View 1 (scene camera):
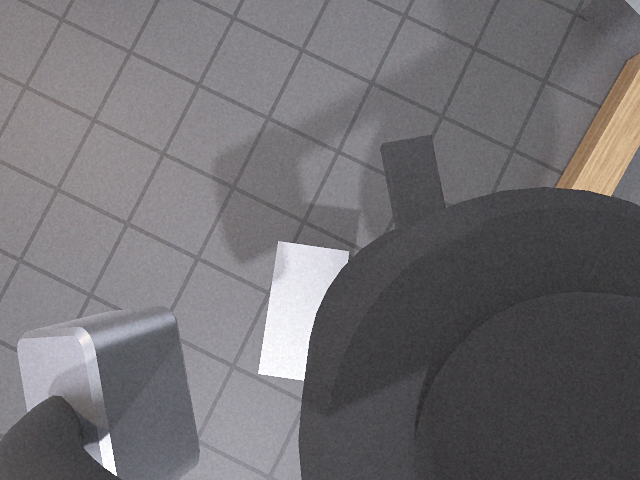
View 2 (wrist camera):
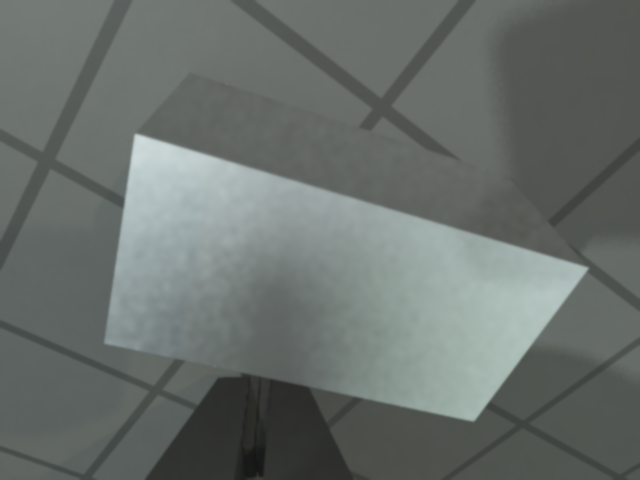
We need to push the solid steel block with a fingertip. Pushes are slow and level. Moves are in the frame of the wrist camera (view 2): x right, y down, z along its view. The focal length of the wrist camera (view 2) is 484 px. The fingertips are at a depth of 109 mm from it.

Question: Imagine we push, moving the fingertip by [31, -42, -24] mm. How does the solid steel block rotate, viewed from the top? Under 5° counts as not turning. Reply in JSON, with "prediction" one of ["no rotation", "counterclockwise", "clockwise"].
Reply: {"prediction": "counterclockwise"}

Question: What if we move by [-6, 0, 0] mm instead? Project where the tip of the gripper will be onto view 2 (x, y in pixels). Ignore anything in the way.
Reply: [236, 390]

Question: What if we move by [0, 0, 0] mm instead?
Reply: [262, 388]

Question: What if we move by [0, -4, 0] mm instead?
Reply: [262, 370]

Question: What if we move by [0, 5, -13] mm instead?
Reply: [254, 433]

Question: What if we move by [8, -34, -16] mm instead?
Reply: [293, 239]
